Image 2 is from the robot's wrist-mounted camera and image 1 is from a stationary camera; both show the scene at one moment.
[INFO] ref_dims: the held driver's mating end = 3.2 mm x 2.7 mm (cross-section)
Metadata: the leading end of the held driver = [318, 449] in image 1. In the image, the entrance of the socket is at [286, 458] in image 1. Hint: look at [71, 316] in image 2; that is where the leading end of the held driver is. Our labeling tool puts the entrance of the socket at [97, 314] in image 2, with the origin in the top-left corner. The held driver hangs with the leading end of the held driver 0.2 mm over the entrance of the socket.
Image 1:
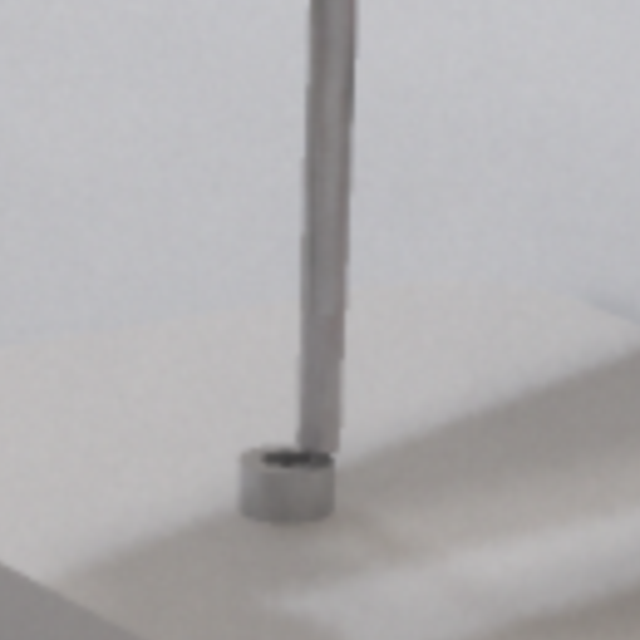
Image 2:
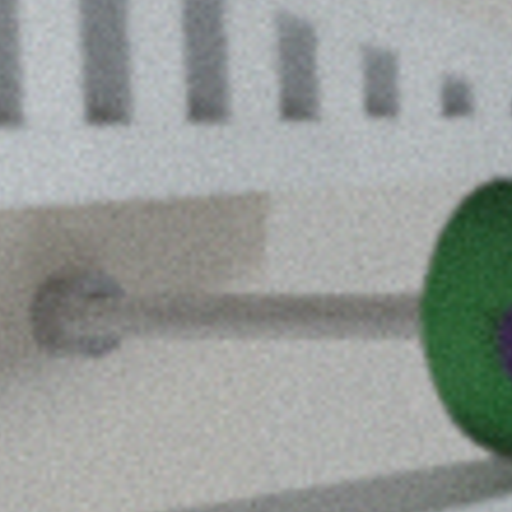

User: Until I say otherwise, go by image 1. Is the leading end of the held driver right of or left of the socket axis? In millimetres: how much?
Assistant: right, 2.1 mm
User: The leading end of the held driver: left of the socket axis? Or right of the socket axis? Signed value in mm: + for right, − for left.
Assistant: +2.1
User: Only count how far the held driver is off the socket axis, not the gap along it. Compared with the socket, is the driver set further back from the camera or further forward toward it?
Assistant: Further back
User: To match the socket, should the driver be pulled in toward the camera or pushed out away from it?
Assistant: Pulled in
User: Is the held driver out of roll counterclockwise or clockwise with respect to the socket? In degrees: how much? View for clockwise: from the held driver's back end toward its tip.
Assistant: Unclear from this view: probably between 10.0 degrees clockwise and 17.0 degrees counterclockwise. A closer look or another angle would help.
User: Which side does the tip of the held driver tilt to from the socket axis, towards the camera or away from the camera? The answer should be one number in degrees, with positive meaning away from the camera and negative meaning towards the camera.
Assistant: -1.4
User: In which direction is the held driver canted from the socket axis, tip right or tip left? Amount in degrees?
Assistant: left, 1.8 degrees
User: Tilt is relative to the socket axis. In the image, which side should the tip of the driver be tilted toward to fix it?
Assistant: Right
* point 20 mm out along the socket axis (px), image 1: [285, 175]
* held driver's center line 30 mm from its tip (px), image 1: [332, 19]
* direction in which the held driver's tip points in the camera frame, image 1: [-0.10, 0.95, 0.30]
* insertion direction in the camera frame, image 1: [-0.08, 0.94, 0.33]
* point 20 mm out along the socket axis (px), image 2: [298, 313]
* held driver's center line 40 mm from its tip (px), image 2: [484, 315]
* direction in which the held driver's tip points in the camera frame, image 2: [-0.82, 0.03, 0.57]
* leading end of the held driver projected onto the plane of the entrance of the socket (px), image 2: [69, 316]
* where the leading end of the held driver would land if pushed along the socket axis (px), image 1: [318, 451]
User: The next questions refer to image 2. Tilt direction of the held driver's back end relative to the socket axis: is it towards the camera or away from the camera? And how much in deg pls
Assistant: towards, 2.2 degrees
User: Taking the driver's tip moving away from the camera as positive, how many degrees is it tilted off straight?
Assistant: 2.2°
